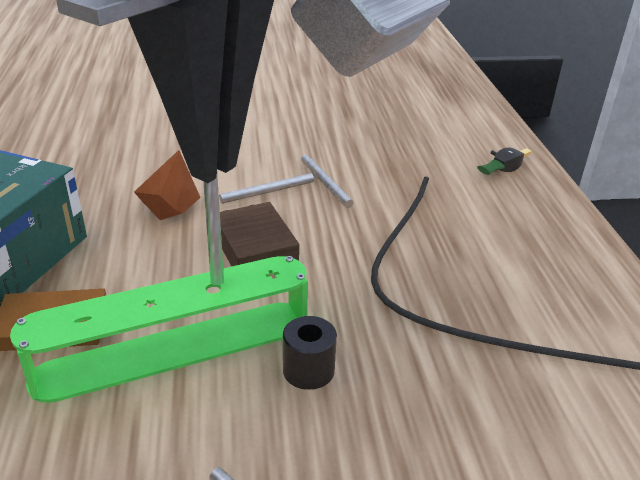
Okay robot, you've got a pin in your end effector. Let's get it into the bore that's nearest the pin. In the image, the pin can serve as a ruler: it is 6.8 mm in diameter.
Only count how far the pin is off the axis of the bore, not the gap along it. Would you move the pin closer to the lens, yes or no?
Yes
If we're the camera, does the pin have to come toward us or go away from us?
toward us
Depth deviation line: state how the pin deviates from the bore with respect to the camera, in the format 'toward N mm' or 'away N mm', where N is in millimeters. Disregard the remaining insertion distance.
away 3 mm
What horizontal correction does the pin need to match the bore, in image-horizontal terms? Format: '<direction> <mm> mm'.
left 2 mm
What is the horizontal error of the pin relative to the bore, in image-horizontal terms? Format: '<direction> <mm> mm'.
right 2 mm
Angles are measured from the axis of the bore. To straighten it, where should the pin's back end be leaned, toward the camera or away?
It should be leaned toward the camera.
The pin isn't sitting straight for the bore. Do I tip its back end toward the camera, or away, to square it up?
Toward
